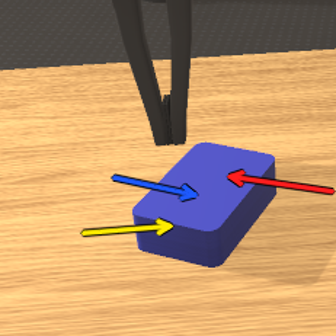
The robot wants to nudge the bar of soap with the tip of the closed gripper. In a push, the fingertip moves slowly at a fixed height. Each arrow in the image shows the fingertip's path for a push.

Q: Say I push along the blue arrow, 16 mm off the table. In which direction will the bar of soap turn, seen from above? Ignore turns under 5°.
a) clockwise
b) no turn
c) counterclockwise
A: b
